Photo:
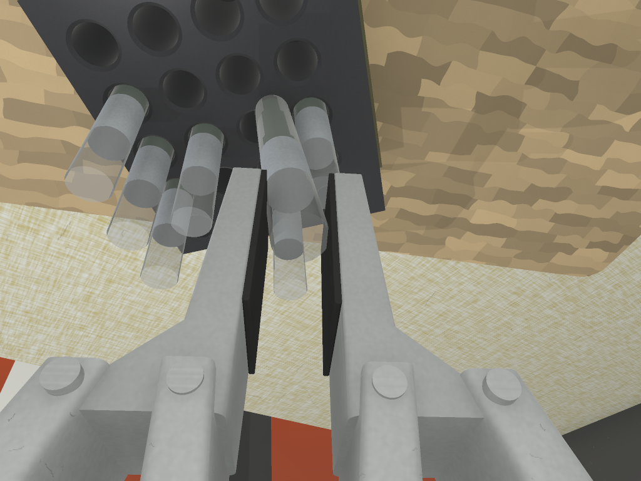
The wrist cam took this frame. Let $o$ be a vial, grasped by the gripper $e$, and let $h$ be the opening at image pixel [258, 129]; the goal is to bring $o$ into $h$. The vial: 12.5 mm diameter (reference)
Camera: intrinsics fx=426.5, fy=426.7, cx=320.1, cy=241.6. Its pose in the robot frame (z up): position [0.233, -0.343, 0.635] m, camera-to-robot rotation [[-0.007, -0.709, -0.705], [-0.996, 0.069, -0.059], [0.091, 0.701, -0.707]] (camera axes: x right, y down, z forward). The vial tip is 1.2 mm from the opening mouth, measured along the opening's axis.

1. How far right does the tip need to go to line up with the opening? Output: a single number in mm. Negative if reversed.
-5.1
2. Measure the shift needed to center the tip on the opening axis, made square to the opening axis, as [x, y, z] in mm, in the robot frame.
[-7.6, 5.9, 0.0]
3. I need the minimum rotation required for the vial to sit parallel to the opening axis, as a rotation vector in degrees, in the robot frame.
[-4, -10, 0]
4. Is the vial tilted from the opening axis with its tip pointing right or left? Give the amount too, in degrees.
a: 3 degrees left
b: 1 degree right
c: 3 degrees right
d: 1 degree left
a
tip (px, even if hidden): [272, 111]
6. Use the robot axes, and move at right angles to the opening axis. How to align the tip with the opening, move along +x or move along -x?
-x
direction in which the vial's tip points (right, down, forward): [-0.16, -0.56, 0.81]
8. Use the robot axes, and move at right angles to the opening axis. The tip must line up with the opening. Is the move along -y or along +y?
+y
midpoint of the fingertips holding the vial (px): [296, 212]
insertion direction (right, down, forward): [-0.09, -0.70, 0.71]
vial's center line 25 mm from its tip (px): [277, 135]
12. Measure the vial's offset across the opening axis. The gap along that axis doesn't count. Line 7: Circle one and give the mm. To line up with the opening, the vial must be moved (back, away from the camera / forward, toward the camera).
Back, away from the camera, 8.1 mm
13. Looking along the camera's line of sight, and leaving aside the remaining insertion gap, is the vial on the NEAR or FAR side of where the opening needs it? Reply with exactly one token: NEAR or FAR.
NEAR
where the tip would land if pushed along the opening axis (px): [272, 109]
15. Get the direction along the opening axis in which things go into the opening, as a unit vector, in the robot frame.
[0.00, 0.00, -1.00]
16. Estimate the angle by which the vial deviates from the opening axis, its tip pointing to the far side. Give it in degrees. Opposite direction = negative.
11
